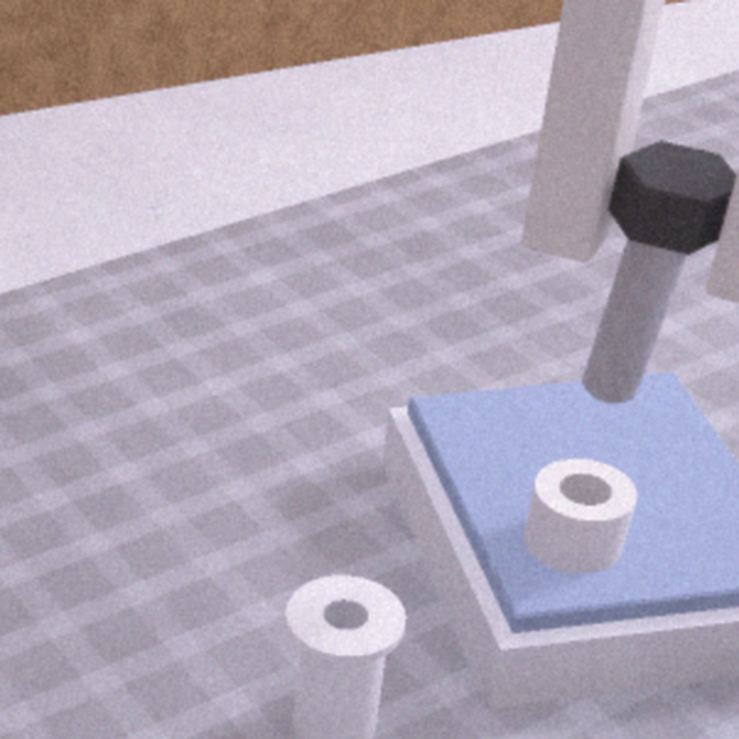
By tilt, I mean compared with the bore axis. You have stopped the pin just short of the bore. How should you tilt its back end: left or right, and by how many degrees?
Left, 4.6°
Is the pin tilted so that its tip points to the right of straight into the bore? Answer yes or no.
no
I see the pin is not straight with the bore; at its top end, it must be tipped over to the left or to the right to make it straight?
It must be tipped to the left.
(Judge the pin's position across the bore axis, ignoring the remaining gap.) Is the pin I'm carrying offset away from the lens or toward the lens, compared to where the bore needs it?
It's offset toward the lens.
